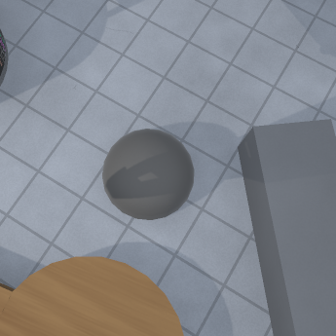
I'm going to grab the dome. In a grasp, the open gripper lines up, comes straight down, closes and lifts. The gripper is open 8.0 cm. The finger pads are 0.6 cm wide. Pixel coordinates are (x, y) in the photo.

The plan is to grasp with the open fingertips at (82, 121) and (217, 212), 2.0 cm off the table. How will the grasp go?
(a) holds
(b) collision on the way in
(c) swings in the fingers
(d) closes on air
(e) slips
e
